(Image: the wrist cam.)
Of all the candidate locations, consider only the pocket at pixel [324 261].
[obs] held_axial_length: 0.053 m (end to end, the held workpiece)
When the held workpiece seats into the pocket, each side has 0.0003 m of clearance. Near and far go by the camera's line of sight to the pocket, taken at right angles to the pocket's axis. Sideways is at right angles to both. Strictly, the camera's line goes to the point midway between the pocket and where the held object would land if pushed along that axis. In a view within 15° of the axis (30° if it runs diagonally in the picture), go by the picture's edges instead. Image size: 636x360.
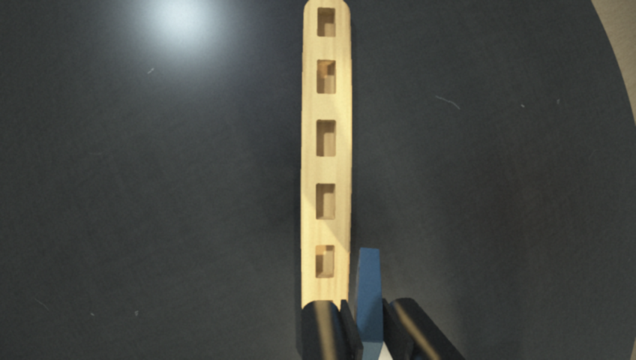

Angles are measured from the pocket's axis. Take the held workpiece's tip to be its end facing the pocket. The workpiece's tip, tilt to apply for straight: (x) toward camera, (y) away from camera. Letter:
y
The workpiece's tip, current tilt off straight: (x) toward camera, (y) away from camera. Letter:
x
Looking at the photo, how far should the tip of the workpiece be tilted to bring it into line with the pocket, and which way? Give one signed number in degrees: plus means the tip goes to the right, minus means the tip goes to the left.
-18°
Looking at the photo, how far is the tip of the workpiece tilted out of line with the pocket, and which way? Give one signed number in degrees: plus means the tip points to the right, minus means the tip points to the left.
18°
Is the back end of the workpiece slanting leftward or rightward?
It slants leftward.
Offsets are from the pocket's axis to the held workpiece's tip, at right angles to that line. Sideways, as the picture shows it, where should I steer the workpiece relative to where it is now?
Further left
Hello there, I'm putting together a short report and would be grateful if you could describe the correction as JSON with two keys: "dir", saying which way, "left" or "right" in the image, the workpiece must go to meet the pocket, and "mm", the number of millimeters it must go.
{"dir": "left", "mm": 17.8}
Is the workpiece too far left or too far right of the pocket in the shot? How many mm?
Right, 17.8 mm
